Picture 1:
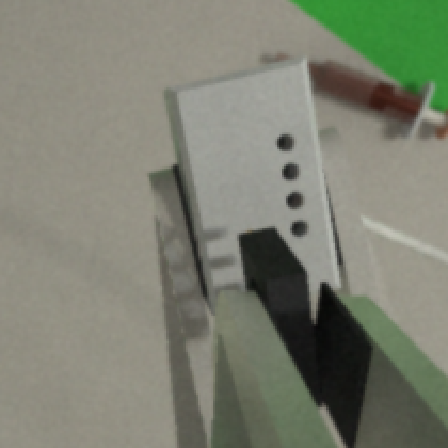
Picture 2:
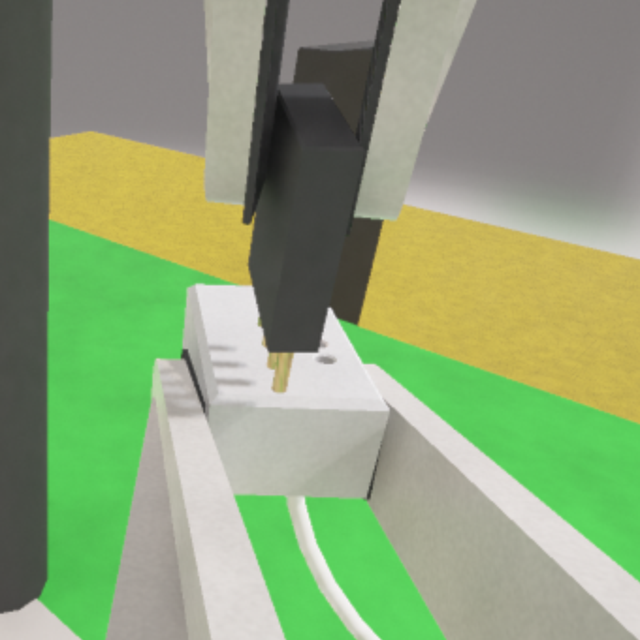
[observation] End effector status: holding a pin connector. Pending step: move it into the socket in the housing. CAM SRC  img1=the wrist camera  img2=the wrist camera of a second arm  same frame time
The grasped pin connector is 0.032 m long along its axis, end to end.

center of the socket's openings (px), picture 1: (292, 186)
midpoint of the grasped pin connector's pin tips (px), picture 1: (256, 275)
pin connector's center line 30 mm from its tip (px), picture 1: (291, 340)
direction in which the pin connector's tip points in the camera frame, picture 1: [-0.01, -0.41, 0.91]
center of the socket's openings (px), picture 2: (313, 335)
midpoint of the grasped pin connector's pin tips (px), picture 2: (271, 354)
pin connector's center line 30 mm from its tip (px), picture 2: (310, 134)
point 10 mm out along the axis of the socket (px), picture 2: (325, 274)
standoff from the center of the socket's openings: 3 mm
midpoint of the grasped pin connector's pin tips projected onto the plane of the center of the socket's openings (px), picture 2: (267, 376)
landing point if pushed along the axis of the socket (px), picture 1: (253, 272)

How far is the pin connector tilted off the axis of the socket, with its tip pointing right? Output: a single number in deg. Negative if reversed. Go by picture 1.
-0.6

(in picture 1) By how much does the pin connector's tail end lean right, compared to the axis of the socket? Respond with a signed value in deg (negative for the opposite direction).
0.6

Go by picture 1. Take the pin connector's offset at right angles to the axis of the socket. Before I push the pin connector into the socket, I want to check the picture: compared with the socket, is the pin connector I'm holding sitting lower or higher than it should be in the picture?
lower

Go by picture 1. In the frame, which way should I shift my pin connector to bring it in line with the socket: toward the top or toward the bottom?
top

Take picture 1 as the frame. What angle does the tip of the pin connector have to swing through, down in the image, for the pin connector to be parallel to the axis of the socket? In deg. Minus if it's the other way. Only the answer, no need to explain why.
8.2

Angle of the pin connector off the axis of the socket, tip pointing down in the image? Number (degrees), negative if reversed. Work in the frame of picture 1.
-8.2

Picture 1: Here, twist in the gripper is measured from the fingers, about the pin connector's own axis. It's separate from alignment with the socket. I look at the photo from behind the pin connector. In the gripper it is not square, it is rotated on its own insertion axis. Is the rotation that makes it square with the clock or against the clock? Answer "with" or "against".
with

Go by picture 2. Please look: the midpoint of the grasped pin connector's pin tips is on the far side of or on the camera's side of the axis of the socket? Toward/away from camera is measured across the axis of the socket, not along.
camera's side

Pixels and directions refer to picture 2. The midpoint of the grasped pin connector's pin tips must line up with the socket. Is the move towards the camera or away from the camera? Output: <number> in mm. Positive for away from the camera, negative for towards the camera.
16
